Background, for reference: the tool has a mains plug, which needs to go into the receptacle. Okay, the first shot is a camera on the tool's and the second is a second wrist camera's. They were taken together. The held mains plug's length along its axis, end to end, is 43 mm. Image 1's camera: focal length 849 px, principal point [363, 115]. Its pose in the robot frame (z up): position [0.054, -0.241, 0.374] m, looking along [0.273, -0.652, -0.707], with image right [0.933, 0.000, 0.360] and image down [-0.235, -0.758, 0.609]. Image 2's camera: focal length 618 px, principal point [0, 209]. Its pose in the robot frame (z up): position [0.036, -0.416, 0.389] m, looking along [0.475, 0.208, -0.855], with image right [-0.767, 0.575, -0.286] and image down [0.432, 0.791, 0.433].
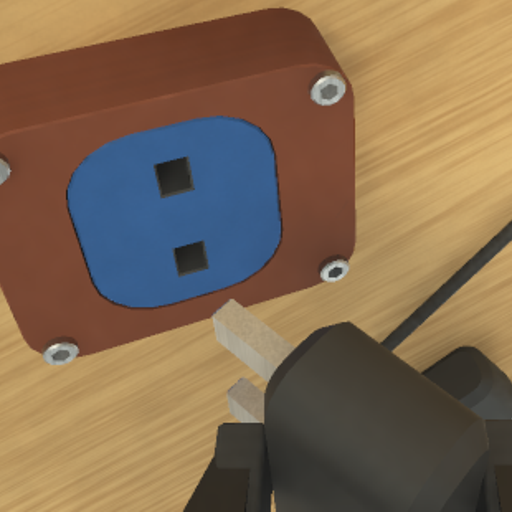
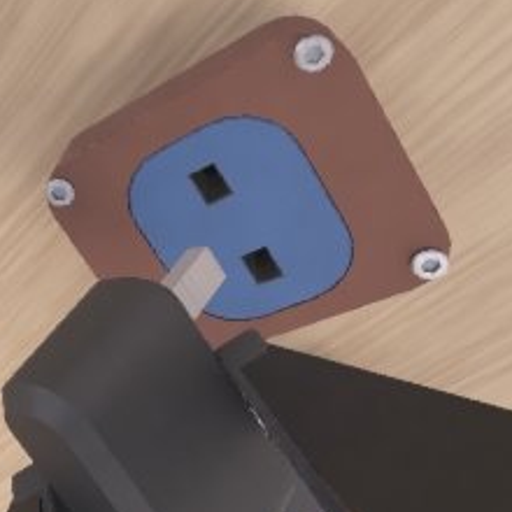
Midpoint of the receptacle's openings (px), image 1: [183, 220]
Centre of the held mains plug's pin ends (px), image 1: [228, 357]
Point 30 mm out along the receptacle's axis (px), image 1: [222, 351]
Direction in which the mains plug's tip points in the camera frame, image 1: [-0.77, -0.44, 0.46]
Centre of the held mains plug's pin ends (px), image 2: [240, 312]
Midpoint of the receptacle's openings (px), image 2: [236, 226]
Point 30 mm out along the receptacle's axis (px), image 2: [244, 306]
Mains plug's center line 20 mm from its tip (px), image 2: [183, 397]
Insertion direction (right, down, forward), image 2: [0.29, -0.43, 0.86]
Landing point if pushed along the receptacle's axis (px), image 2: [233, 227]
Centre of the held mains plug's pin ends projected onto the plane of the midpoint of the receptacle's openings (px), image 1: [186, 219]
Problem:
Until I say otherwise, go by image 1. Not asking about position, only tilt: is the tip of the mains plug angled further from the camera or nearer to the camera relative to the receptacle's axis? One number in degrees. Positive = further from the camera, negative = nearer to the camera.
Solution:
-4
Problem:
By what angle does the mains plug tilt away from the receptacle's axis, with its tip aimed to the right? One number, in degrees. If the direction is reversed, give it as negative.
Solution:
-29
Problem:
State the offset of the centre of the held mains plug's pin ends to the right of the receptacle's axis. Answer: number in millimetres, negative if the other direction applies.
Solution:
0.6
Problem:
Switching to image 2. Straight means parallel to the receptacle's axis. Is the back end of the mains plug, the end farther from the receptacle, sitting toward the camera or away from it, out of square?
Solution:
Away from it
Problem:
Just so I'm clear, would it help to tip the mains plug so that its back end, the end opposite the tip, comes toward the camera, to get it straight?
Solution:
Yes
